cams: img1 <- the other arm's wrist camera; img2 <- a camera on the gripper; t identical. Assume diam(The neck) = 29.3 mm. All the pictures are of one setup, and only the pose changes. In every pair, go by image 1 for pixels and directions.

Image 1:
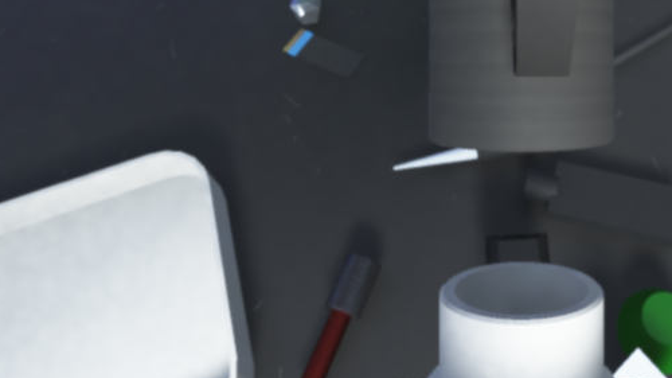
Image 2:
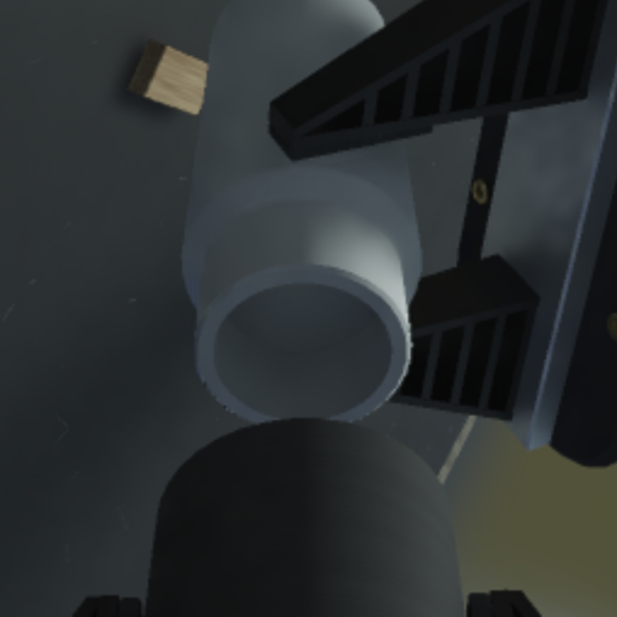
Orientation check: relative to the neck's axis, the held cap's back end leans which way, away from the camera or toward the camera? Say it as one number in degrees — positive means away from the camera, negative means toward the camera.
0

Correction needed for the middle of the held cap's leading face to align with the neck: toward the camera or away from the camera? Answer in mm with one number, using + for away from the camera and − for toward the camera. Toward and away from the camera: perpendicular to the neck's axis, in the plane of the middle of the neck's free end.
0

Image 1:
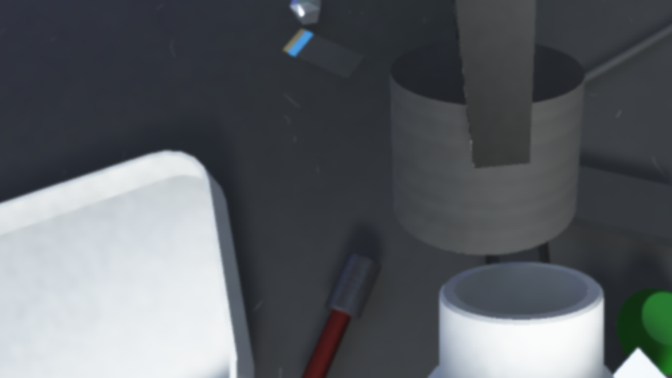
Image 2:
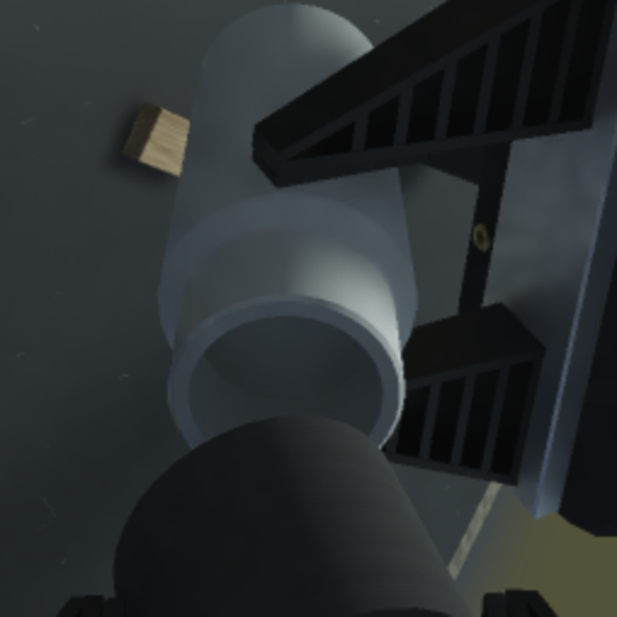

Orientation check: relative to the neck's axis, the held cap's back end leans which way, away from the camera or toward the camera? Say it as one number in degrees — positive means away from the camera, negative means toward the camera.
-19

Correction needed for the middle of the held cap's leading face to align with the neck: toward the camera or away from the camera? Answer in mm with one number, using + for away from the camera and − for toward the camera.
-2

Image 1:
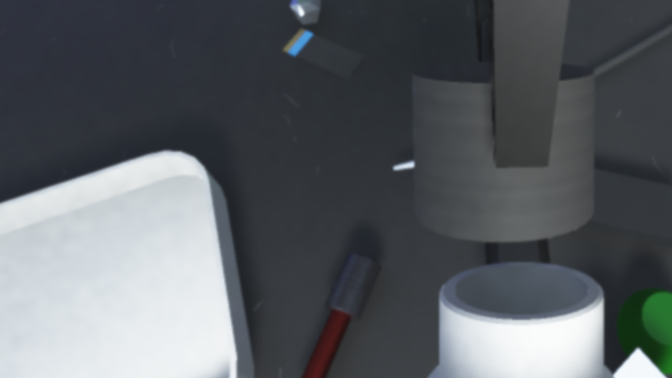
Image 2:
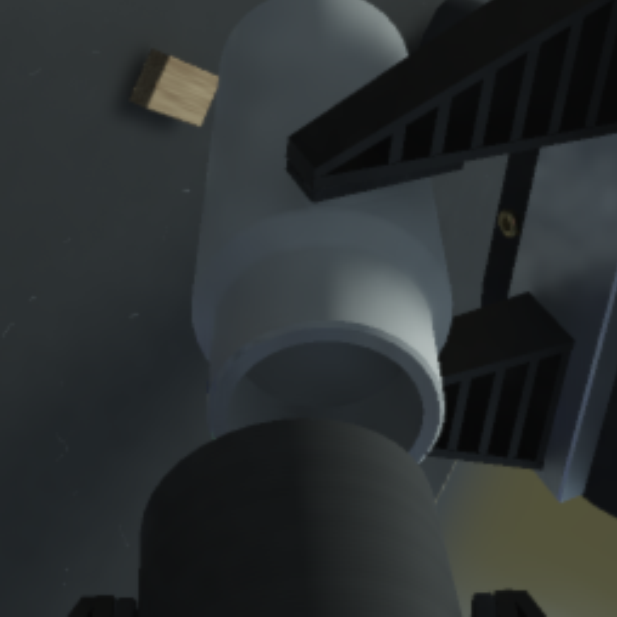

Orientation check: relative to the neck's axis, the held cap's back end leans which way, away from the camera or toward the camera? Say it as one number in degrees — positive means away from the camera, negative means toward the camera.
-5

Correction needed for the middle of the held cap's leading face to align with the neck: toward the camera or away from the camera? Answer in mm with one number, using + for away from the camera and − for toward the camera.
-4
